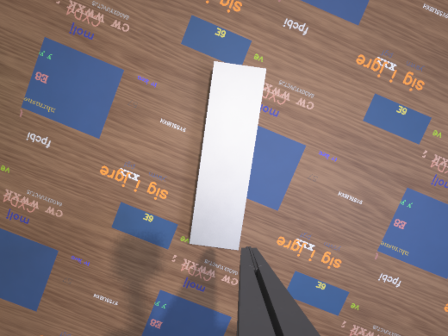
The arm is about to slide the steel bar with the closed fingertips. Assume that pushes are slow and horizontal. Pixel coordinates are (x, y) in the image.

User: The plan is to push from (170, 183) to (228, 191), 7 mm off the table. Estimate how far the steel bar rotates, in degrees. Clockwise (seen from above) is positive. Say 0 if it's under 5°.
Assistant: -22
